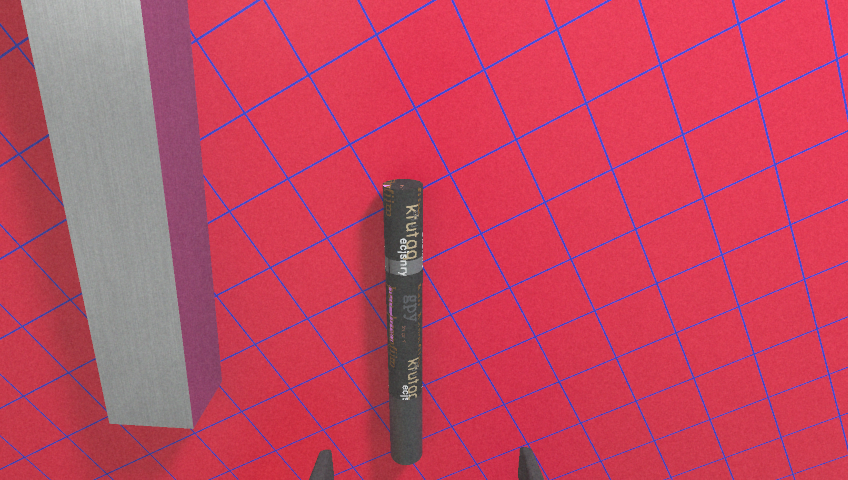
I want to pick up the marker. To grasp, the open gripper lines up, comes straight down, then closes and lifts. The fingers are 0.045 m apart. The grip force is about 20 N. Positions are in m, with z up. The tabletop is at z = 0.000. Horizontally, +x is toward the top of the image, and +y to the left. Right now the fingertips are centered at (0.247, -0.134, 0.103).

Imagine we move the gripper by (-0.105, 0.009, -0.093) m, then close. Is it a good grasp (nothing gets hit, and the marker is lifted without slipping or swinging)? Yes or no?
No

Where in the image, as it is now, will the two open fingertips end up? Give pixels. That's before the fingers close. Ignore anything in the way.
(362, 469) and (451, 468)

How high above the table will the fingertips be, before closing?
0.011 m

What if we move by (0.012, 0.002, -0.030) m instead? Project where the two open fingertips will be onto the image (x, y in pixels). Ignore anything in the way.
(341, 349) and (496, 347)

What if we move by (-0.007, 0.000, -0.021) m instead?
(347, 421) and (502, 419)

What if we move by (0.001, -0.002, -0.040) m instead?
(361, 360) and (502, 358)

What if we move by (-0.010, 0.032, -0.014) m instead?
(229, 449) and (392, 447)

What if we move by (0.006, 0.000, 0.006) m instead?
(326, 468) and (526, 465)
